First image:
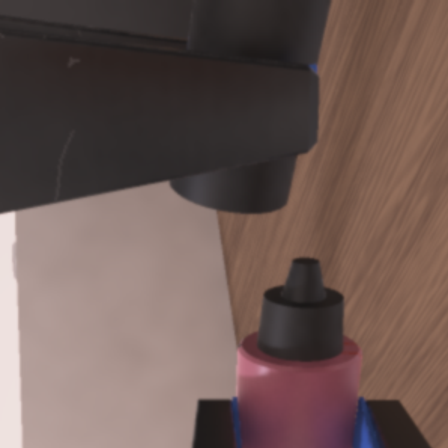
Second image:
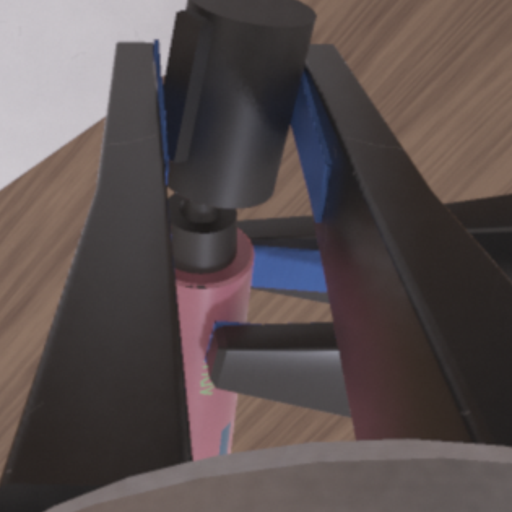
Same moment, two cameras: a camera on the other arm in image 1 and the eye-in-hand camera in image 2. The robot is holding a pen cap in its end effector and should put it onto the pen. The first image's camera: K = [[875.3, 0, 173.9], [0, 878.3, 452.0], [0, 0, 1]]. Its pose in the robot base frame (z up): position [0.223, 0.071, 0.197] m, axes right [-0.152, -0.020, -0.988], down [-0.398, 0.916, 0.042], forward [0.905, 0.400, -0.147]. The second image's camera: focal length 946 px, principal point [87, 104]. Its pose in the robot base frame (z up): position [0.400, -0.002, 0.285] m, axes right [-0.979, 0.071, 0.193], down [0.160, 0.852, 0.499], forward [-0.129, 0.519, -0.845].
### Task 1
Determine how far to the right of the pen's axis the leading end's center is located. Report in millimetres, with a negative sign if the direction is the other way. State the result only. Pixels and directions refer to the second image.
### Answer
+2.0
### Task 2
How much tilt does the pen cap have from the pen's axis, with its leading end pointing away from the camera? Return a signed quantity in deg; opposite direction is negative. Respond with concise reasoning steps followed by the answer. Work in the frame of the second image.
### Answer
If it were straight, the pen cap would be seen about 54° from end-on
It's seen about 63° from end-on
Its back end leans 63 - 54 = 9° further from the camera, so its leading end points nearer to the camera
Final answer: -9
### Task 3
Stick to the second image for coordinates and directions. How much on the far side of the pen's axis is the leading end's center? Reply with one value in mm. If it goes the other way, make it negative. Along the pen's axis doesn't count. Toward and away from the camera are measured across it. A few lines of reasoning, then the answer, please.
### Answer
The second image: leading end at [214, 179], pen at [202, 184]
The first image: leading end at [228, 191], pen at [305, 260]
Let g be the gap along the axis, d the offset away from the second image's camera, and s the offset to the right in the second image
s ≈ 2.0 mm
In the second image it looks 1.0 mm out along the axis: 0.8 g + 0.6 d = 1.0
In the first image it looks -12.9 mm across the axis (right is positive): 1.0 d - 0.05 s = -12.9
Solving: g = 10.8 mm, d = -12.8 mm
Final answer: -12.8
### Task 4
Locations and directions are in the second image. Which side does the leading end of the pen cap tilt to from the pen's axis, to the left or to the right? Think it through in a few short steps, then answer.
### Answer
Leading end at [214, 179]
20 mm back along its center line: [239, 63]
If it were straight, that would be at [224, 70]
The difference has a component of 14.9 px to the right
At about 6.75 px/mm, that's 14.9 / 6.75 = 2.2 mm
Its back end leans asin(2.2 / 20) = 6° that way, so its leading end points to the left
Final answer: left
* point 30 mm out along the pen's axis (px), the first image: [320, 58]
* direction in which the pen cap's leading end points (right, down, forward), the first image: [-0.14, 0.81, 0.58]
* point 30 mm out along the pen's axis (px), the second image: [213, 34]
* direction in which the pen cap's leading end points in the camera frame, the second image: [-0.13, 0.91, 0.40]
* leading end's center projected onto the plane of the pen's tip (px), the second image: [210, 231]
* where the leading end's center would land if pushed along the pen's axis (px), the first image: [226, 259]
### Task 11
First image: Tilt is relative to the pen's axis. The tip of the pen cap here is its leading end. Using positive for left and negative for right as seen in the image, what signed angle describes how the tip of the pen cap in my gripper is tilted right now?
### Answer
9°
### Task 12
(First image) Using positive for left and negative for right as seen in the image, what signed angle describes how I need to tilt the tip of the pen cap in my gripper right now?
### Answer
-9°
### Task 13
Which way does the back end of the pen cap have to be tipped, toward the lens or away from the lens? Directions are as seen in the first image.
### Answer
Away from the lens
